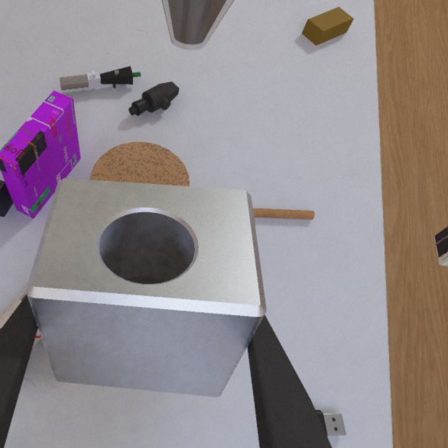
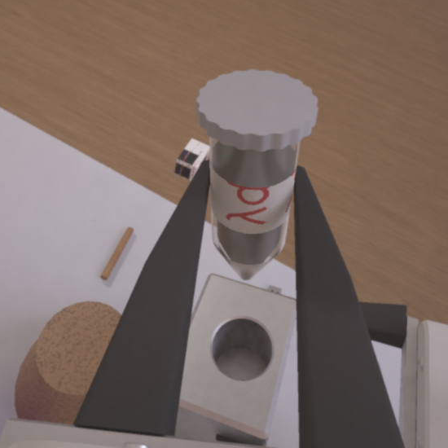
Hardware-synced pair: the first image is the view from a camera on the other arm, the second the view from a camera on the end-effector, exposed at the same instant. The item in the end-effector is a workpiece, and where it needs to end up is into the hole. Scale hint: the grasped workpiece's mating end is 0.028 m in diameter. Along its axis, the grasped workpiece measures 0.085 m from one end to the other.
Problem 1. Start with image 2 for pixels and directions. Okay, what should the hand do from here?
Tilt the workpiece's tail end 3.3 degrees toward the viewer, pivoting on its tip. Shift the workpiece 5.5 mm toward the viewer. Then slide it straight in.
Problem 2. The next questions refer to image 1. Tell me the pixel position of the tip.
(188, 42)
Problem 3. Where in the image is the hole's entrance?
(146, 243)
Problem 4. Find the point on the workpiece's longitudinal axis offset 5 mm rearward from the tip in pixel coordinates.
(193, 14)
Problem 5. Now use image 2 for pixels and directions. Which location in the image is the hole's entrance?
(242, 346)
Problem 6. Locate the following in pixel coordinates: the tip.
(246, 273)
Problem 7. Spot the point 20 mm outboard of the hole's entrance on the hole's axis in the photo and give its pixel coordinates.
(243, 328)
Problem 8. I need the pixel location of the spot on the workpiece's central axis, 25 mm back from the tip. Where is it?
(248, 234)
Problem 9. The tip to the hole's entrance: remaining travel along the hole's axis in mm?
59.4 mm
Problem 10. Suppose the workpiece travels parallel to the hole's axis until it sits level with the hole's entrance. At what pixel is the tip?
(242, 335)
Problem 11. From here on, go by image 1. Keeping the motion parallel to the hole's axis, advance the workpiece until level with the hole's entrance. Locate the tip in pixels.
(163, 240)
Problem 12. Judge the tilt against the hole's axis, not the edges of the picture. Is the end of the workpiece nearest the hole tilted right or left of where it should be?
left
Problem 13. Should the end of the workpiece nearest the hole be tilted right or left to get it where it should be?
right
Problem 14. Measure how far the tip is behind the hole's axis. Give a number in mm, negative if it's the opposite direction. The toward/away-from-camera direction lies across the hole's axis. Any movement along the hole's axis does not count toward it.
1.7
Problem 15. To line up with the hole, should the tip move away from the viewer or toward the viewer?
Toward
